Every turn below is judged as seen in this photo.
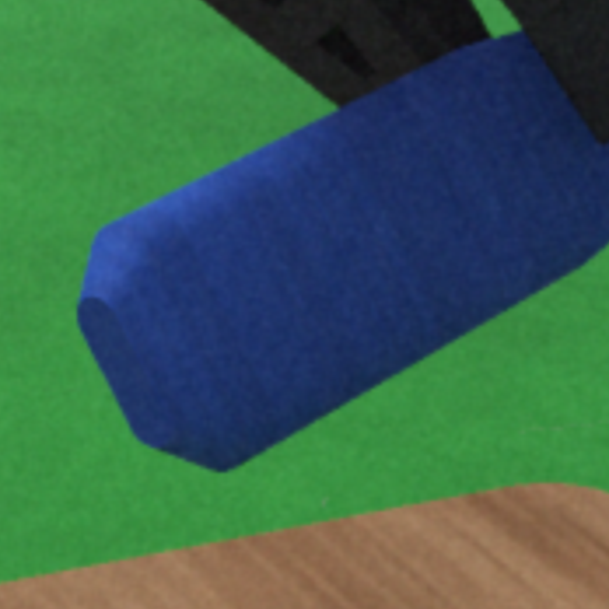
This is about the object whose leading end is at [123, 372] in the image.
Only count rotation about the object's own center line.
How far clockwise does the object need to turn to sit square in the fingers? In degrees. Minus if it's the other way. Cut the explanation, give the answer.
-8
